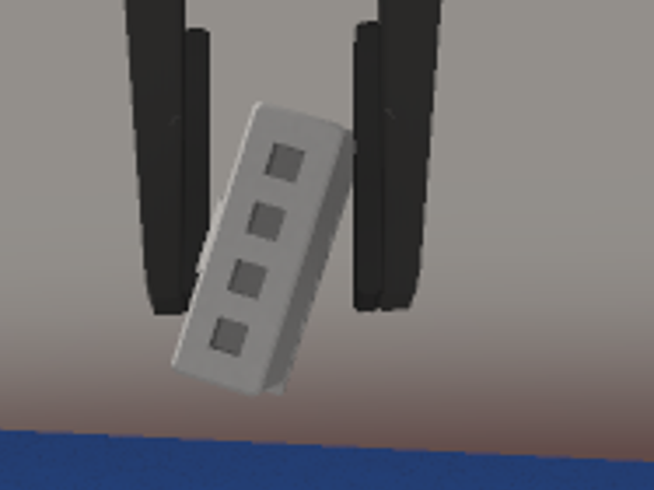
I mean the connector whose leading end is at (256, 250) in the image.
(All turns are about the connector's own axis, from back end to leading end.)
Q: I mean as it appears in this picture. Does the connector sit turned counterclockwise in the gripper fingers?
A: No
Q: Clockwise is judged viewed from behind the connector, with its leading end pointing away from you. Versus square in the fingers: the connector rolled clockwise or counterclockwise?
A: Counterclockwise
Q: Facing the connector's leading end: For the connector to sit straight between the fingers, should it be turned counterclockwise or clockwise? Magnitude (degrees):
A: Counterclockwise, 18°
